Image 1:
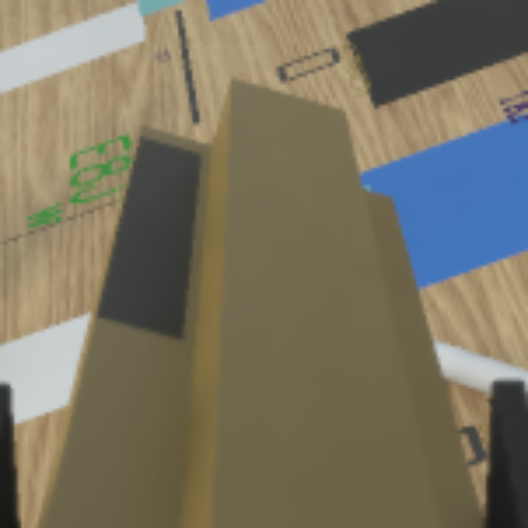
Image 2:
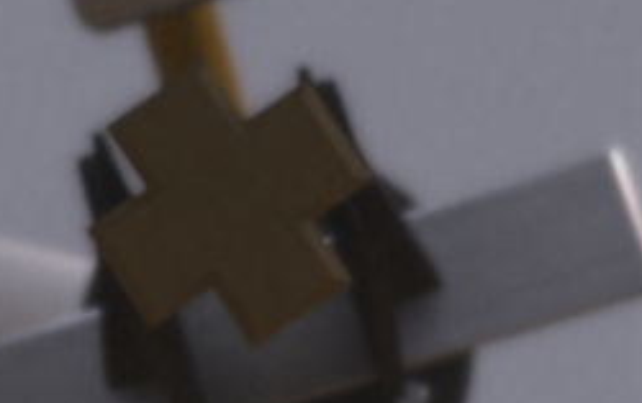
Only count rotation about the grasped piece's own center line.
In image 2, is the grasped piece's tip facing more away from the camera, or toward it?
toward
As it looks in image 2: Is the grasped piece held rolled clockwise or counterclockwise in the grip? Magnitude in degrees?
counterclockwise, 17°
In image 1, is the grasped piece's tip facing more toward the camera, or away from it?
away
